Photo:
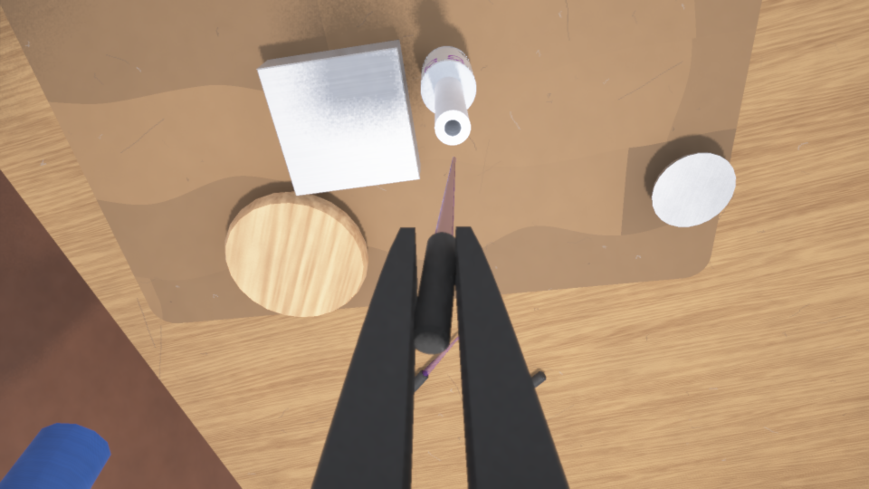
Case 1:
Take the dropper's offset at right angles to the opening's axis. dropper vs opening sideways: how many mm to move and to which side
1 mm, right

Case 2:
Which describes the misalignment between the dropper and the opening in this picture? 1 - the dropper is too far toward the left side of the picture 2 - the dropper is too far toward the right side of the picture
1

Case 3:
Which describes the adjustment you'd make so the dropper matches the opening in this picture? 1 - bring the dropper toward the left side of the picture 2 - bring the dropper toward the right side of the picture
2

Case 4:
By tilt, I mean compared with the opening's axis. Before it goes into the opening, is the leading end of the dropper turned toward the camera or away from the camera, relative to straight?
toward

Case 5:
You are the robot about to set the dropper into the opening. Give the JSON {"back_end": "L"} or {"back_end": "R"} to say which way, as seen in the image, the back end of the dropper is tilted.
{"back_end": "L"}

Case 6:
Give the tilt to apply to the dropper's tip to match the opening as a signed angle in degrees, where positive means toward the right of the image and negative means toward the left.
-6°

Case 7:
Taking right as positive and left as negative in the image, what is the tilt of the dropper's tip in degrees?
6°
